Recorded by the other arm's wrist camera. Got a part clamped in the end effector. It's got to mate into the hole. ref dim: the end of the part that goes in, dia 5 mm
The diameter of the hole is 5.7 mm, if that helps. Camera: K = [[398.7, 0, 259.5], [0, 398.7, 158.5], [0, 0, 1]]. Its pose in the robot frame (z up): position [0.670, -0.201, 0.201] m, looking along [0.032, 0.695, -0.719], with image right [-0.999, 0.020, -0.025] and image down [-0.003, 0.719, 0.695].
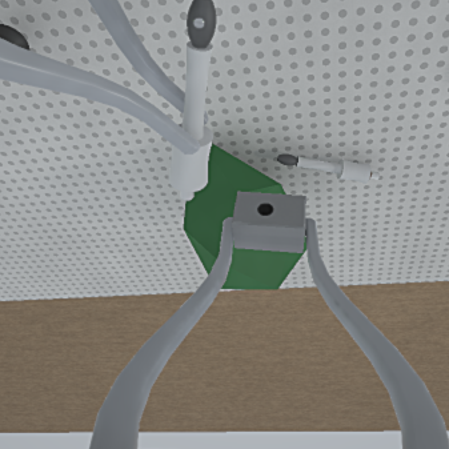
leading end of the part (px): (186, 195)
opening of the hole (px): (265, 209)
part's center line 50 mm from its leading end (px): (197, 73)
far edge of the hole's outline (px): (264, 203)
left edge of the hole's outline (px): (257, 210)
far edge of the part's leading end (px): (186, 191)
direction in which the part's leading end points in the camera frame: [-0.17, 0.78, 0.61]
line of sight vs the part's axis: 46°
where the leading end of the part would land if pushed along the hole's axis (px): (187, 197)
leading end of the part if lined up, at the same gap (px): (265, 208)
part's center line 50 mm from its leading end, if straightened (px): (160, 81)

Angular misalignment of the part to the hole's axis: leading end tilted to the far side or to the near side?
near side

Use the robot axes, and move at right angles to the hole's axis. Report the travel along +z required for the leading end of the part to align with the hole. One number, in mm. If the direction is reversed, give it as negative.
+5

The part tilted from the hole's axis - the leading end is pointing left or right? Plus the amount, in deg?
left, 12°

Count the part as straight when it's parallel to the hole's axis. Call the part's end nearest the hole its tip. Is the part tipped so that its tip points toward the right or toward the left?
Its tip points toward the left.

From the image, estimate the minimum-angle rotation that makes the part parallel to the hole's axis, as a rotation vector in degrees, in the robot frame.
[-7, 0, 11]

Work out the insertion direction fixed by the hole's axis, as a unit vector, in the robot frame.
[0.00, 1.00, -0.01]

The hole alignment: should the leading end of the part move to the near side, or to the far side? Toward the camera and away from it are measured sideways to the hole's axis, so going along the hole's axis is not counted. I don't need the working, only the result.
near side

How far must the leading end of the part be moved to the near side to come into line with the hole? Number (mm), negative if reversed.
+11
